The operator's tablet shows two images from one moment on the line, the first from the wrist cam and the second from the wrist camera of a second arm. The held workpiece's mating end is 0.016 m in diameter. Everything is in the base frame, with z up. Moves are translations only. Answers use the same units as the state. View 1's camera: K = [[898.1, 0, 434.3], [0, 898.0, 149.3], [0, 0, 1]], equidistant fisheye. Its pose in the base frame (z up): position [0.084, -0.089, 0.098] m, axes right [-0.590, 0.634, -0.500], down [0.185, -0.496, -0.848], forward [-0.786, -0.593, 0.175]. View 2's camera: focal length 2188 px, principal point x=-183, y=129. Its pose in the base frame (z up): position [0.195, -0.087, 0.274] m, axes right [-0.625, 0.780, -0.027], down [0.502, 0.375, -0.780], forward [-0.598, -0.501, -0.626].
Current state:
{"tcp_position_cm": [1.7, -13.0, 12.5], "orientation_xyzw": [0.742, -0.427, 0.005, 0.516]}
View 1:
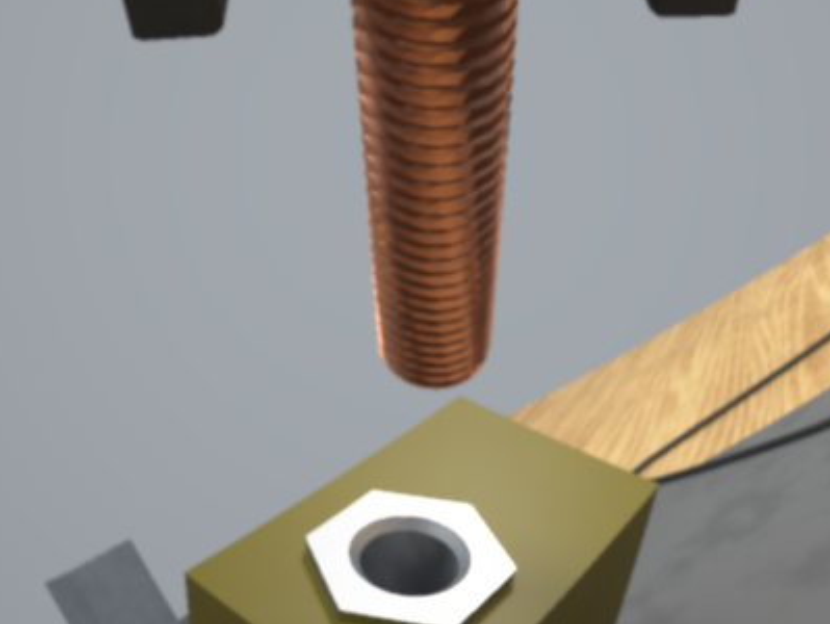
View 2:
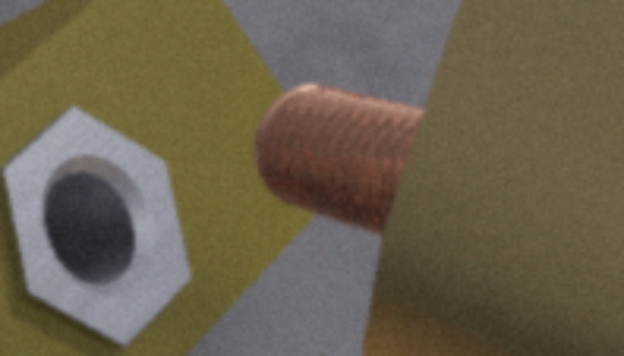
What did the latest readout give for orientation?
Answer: [0.742, -0.427, 0.005, 0.516]

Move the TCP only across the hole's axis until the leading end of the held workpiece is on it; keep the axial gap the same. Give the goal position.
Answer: [1.7, -13.0, 12.5]

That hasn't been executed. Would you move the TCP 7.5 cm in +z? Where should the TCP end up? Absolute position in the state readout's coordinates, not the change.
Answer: [1.7, -13.0, 20.0]
